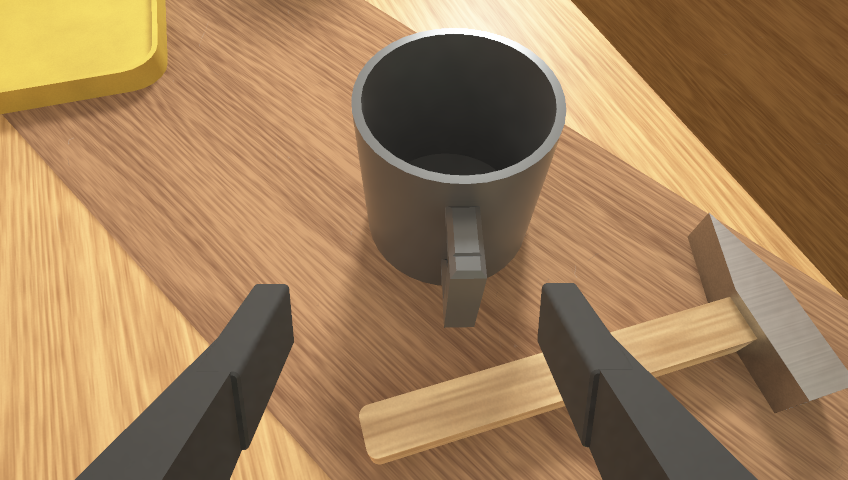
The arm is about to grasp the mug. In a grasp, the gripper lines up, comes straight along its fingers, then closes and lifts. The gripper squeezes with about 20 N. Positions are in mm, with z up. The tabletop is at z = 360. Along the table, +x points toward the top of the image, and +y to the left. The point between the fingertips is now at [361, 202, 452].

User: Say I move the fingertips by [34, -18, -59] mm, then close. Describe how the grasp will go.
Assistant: It's held firmly, and lifts cleanly.
